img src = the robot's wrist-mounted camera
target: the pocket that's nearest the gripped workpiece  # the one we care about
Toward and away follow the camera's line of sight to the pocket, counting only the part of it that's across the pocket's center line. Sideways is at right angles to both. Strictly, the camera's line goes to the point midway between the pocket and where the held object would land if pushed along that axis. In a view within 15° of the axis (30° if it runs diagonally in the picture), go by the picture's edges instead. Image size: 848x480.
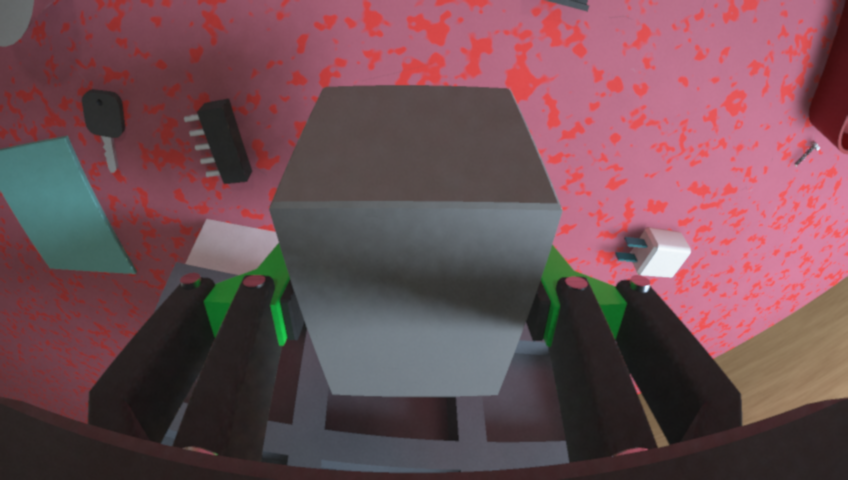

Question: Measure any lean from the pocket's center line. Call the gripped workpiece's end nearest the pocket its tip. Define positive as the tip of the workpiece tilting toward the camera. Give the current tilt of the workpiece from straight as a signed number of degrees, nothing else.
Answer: -5
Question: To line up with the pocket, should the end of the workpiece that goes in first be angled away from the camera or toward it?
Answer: toward
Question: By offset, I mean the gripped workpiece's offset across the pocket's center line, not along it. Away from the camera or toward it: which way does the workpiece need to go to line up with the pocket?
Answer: away
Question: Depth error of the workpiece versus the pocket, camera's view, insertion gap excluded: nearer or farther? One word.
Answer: nearer
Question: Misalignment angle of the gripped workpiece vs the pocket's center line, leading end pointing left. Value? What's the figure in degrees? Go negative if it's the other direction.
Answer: -14
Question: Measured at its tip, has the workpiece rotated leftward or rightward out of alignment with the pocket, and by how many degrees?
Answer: Rightward, 14°
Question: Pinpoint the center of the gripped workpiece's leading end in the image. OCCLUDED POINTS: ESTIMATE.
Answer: [415, 329]
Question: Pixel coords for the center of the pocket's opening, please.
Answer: [394, 377]
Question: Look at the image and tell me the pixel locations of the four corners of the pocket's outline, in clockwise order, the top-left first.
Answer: [337, 315], [451, 332], [459, 441], [324, 429]
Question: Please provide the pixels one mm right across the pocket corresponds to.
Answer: 2.4
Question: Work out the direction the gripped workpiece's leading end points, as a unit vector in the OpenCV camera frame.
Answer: [-0.02, 0.72, 0.70]
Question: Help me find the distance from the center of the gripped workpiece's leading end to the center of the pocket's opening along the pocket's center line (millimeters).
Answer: 44.3 mm
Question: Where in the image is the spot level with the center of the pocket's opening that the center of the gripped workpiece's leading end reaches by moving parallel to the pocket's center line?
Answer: [387, 386]
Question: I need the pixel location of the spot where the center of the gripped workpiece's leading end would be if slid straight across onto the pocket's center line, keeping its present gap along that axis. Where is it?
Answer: [423, 319]
